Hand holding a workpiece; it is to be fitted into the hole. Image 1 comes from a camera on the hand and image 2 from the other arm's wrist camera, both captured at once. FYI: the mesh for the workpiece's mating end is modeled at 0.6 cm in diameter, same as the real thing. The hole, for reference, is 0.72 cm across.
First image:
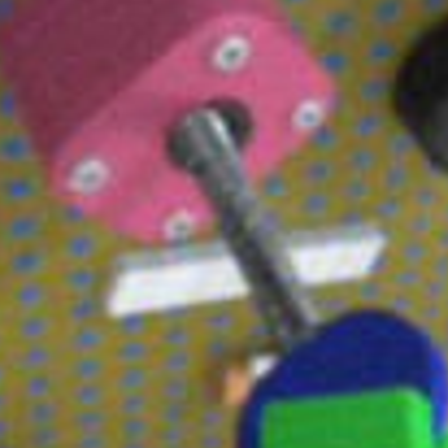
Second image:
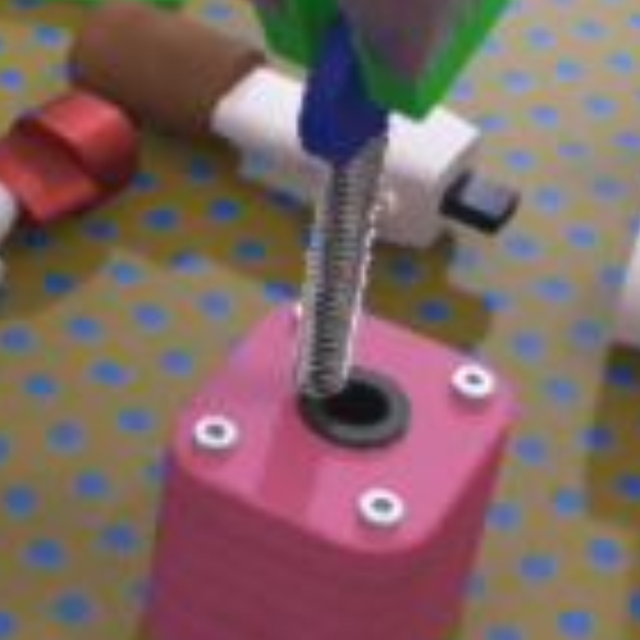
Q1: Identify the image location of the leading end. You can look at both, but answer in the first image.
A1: (195, 125)
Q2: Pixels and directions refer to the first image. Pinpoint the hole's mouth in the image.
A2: (211, 139)
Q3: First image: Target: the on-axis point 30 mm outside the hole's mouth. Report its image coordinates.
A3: (315, 317)
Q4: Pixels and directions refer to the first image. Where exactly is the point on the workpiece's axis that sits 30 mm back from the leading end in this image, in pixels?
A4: (289, 315)
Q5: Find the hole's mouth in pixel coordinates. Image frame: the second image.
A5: (355, 402)
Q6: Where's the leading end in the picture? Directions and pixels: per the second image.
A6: (317, 379)
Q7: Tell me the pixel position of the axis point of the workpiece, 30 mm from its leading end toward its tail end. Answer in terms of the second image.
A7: (354, 159)
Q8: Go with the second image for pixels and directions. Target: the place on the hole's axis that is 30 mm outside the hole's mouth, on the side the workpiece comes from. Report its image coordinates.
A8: (401, 176)
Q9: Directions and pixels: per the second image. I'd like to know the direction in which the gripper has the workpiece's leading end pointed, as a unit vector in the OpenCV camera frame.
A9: [-0.05, 0.71, 0.70]
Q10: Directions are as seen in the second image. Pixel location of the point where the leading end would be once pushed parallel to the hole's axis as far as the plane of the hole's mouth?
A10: (316, 382)
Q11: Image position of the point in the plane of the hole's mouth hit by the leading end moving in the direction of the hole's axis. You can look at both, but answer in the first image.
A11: (193, 122)
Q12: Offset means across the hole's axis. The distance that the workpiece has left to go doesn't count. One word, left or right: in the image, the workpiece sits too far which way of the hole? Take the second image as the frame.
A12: left
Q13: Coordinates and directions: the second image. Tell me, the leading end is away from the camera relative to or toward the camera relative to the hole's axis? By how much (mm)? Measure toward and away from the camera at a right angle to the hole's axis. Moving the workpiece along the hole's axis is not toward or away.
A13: away, 2 mm
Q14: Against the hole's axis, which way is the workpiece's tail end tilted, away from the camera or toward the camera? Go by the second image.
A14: toward
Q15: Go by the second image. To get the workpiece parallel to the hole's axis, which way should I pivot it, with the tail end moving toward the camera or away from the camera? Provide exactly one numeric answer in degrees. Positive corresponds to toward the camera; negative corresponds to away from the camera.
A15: -3
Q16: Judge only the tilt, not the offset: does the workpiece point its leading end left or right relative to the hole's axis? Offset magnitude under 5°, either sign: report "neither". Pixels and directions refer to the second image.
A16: neither
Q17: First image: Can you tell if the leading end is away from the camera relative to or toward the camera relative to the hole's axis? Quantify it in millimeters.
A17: toward, 5 mm
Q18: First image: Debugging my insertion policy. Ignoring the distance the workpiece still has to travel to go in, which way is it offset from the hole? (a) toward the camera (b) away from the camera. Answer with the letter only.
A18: a
